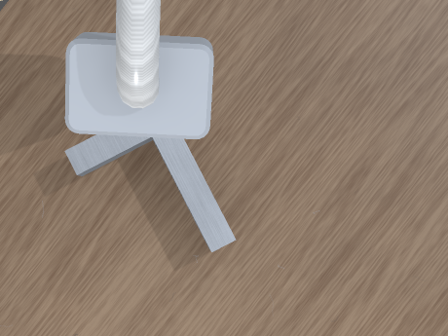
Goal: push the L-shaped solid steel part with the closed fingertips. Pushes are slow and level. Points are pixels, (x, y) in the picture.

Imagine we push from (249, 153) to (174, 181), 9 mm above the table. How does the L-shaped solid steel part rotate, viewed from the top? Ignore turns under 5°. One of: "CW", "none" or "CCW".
CW
